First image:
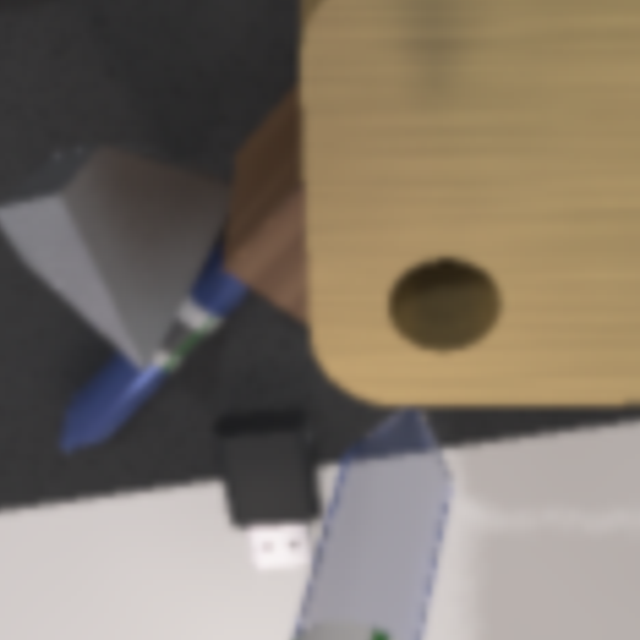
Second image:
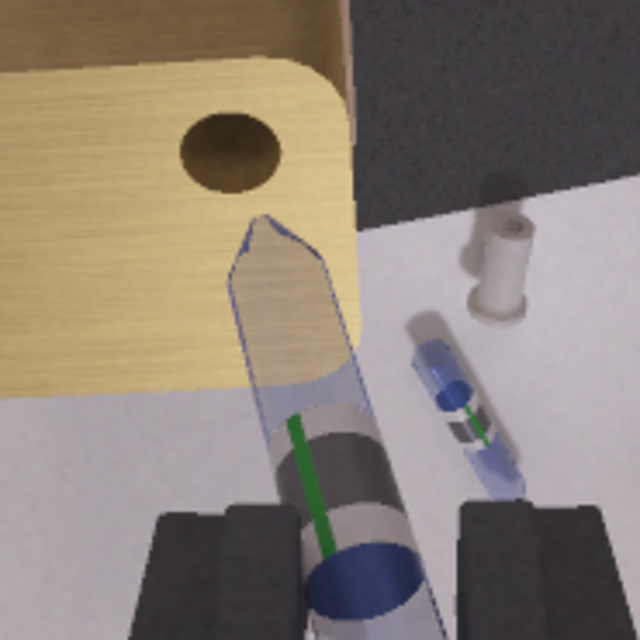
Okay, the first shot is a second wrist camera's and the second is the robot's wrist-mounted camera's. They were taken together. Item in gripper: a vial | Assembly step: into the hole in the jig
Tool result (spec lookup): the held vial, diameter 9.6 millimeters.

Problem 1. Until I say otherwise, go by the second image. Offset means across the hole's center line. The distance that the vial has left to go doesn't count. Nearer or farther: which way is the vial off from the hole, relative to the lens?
Nearer
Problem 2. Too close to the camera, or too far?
Too close.
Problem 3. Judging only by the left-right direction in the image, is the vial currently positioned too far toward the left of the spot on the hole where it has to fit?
No
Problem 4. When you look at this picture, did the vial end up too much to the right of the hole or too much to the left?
right
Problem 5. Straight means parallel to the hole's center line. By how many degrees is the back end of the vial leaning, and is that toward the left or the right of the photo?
10°, toward the right.
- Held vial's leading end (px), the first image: (410,418)
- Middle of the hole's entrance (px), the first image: (444,305)
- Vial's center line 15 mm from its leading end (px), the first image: (383,530)
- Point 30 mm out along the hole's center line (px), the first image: (459,516)
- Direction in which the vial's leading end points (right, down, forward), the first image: [0.17, -0.54, 0.82]
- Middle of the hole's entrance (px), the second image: (230,153)
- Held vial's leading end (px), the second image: (262,223)
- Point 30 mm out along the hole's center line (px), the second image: (225,347)
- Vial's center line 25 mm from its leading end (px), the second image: (311,399)
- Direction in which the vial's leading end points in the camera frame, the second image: [-0.25, -0.53, 0.81]
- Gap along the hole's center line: 14.6 mm
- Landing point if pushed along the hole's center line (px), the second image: (262,136)
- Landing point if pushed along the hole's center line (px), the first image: (407,323)
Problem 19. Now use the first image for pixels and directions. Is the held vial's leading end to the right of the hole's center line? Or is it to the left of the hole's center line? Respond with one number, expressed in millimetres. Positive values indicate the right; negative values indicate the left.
-3.6
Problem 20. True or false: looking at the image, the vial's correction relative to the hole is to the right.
True
